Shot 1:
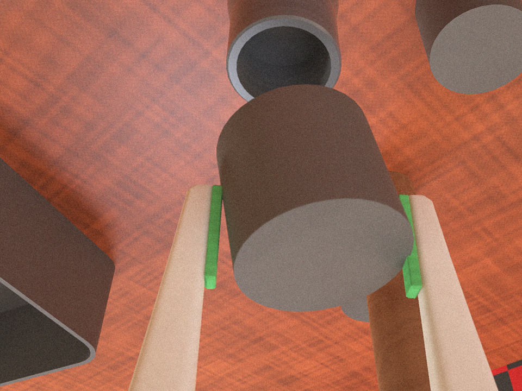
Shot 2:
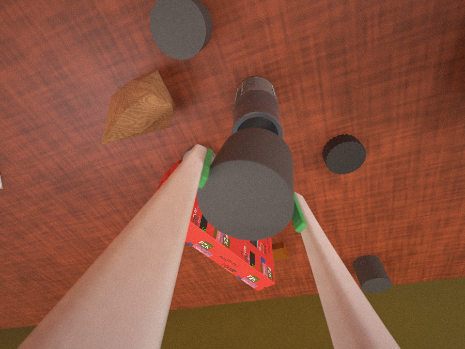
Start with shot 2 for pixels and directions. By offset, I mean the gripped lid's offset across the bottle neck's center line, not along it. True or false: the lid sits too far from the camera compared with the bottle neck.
False

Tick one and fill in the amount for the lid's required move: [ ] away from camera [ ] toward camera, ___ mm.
Away from camera, 1.3 mm

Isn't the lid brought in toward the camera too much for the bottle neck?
Yes

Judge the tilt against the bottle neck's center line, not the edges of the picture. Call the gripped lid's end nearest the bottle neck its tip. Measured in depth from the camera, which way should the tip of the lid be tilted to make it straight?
Toward the camera

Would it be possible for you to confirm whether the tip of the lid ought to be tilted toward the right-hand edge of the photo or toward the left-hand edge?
It ought to be tilted toward the left-hand edge.

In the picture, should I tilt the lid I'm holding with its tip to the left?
Yes

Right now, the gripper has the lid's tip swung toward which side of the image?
Right

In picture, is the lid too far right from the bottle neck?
No

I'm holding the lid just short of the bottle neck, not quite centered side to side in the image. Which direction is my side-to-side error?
Leftward.
